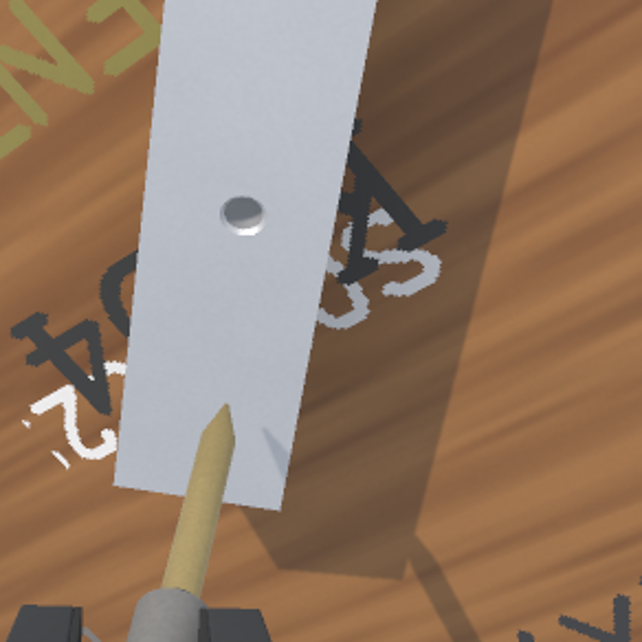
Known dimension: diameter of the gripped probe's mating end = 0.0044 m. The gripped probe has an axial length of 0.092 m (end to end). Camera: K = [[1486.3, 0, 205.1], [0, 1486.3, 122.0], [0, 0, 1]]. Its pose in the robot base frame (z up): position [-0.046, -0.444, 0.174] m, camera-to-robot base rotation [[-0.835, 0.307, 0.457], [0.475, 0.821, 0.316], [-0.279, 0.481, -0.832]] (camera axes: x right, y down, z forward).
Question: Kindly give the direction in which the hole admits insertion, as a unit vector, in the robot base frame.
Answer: [0.15, -0.11, -0.98]
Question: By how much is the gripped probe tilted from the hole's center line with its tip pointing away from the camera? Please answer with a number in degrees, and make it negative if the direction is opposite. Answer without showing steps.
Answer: 2
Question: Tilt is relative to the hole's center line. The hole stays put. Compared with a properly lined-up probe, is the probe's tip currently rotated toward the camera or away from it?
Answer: The tip is rotated 2° away from the camera.
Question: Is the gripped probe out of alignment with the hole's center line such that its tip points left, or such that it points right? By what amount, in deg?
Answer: Right, 4 degrees
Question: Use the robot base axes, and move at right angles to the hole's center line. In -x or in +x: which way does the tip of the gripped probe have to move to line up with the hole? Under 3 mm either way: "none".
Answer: -x
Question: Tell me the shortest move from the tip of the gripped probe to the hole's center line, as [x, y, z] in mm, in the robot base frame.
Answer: [-14.4, -22.1, 0.3]
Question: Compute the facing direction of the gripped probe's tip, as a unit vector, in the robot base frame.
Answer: [0.10, -0.04, -0.99]
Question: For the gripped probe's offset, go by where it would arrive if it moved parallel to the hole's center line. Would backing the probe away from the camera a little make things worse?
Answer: Yes
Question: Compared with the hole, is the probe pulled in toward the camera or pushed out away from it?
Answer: Pushed out
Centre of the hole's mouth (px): [243, 216]
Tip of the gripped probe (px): [226, 405]
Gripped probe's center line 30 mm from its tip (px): [184, 578]
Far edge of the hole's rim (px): [241, 231]
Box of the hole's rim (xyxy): [224, 199, 262, 231]
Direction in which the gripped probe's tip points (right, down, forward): [0.17, -0.48, 0.86]
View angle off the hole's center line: 35 degrees
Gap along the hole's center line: 5 mm
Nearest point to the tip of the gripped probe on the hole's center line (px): [240, 239]
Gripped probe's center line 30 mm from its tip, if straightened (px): [203, 587]
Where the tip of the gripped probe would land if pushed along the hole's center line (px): [229, 379]
